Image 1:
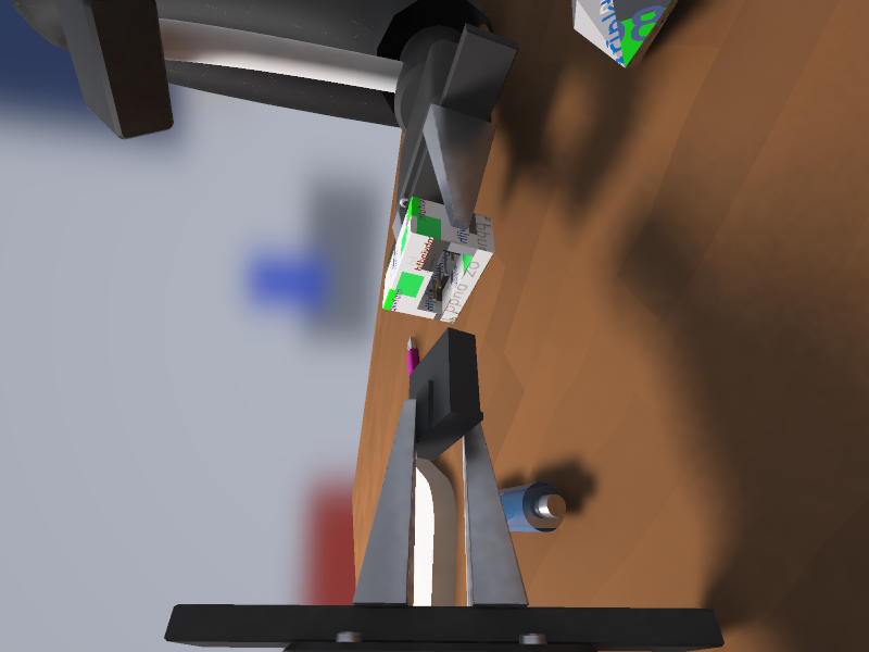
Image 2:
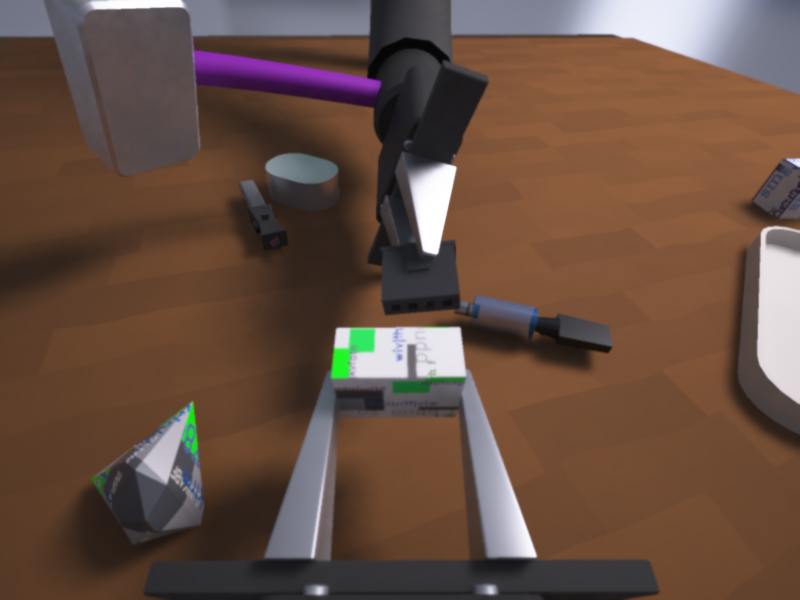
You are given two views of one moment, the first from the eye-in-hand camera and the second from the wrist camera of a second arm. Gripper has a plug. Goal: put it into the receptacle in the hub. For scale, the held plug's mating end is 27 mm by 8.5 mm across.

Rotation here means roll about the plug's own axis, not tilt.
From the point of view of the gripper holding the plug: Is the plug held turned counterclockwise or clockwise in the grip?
clockwise

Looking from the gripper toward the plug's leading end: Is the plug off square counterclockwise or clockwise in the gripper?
clockwise

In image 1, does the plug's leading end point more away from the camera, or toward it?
away
